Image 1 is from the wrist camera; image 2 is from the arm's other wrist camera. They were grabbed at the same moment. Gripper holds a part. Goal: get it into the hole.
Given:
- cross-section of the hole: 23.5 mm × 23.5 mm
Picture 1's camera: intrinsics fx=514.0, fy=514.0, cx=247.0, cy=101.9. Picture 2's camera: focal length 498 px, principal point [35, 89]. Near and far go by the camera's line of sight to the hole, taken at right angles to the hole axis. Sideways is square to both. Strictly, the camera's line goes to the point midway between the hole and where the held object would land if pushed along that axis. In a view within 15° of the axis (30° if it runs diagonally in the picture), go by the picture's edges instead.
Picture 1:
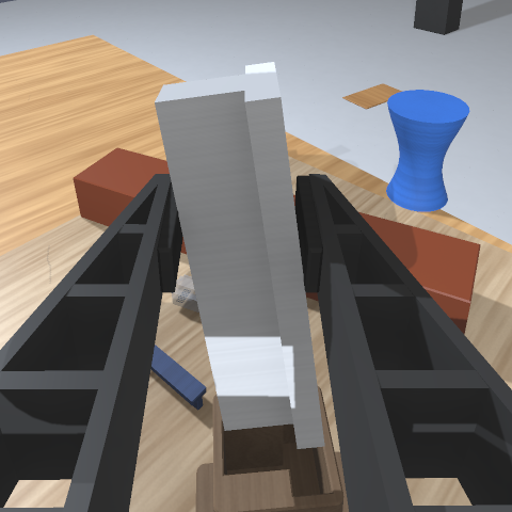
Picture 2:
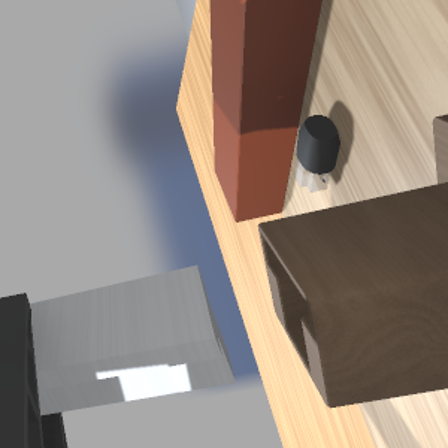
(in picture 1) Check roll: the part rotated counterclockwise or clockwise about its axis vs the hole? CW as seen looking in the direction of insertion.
clockwise

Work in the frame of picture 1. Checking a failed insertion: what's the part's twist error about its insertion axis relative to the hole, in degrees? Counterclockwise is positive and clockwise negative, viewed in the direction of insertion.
-3°

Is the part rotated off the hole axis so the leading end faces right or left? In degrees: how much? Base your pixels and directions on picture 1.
6° right

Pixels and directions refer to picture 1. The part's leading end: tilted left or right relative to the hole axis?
right

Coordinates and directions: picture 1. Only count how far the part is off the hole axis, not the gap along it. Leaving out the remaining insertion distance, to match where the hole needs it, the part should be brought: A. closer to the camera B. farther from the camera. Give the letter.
B

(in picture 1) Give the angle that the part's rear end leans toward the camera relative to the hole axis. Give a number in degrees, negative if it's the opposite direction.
-5

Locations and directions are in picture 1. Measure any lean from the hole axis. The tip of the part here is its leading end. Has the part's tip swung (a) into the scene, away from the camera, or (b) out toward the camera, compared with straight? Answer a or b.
b
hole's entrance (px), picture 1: [272, 442]
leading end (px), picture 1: [271, 405]
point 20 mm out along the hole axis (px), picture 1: [271, 385]
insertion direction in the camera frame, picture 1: [0.03, 0.91, 0.42]
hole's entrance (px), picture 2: [289, 308]
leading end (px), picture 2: [218, 332]
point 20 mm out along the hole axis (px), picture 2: [200, 325]
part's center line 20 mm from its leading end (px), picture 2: [132, 348]
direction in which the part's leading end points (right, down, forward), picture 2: [0.91, -0.32, -0.26]
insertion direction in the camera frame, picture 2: [0.96, -0.26, -0.14]
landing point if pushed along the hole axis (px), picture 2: [294, 317]
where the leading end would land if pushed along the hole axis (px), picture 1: [272, 453]

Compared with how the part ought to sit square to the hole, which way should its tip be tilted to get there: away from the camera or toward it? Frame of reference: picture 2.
Away from the camera

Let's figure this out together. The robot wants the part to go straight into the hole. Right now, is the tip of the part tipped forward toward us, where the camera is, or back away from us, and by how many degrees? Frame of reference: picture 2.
Forward toward us, 8 degrees.
